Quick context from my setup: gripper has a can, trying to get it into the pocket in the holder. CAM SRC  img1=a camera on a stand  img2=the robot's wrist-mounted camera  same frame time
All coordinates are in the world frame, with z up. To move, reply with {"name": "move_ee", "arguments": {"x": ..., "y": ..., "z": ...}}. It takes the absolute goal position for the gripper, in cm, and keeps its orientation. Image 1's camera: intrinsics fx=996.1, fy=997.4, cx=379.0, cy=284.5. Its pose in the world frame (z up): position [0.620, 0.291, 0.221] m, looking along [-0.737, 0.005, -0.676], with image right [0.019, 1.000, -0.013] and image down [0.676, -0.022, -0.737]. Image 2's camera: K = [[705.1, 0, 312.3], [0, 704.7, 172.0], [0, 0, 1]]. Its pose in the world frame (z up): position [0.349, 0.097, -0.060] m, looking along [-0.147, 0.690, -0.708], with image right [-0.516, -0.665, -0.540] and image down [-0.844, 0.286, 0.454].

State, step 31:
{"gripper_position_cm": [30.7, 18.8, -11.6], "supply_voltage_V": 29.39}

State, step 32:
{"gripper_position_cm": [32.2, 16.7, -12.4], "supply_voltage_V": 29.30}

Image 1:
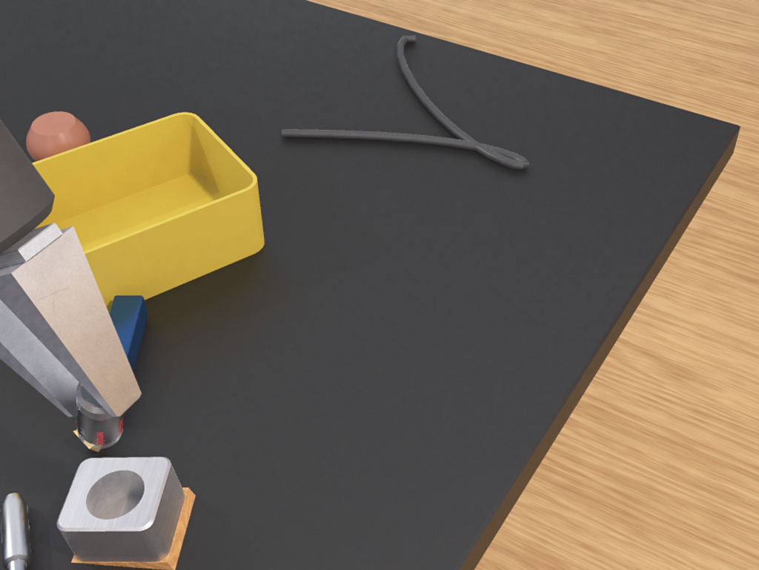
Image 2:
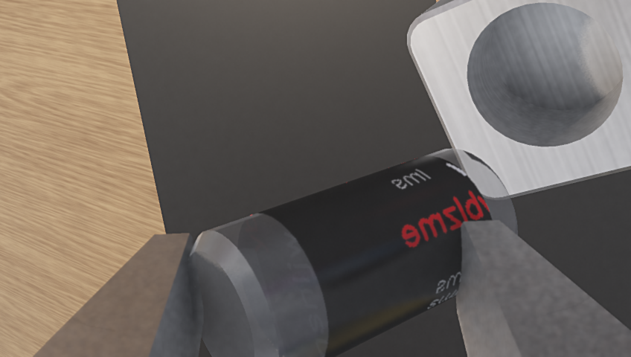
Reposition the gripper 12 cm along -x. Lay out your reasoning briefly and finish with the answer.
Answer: Now at [32.2, 16.7, -12.4]
Move by [-12.0, 0.0, 0.0]
x: 32.2 - 12.0 = 20.2
y: 16.7 + 0.0 = 16.7
z: -12.4 + 0.0 = -12.4
=> {"name": "move_ee", "arguments": {"x": 20.2, "y": 16.7, "z": -12.4}}

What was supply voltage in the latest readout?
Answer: 29.30 V

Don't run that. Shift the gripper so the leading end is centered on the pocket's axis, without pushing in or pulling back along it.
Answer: {"name": "move_ee", "arguments": {"x": 32.7, "y": 16.1, "z": -12.5}}
